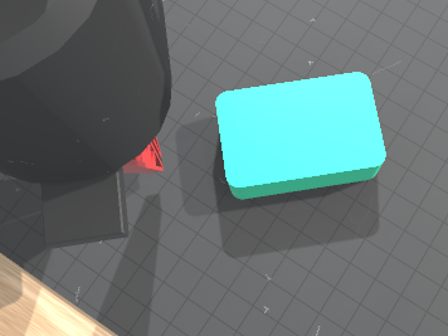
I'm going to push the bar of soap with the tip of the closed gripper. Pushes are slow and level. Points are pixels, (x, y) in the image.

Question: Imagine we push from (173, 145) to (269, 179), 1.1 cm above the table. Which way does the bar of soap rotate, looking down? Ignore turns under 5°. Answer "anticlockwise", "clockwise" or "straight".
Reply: anticlockwise

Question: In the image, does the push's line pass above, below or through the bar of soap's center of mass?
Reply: Below it

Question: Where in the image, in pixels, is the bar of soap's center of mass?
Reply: (298, 136)

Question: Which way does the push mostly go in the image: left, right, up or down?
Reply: right
